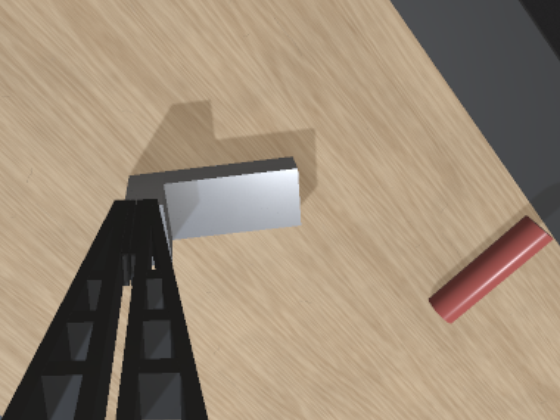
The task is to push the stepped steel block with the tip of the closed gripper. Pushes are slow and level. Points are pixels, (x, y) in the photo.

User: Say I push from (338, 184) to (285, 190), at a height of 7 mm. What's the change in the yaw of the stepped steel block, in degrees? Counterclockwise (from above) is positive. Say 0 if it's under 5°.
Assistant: 0
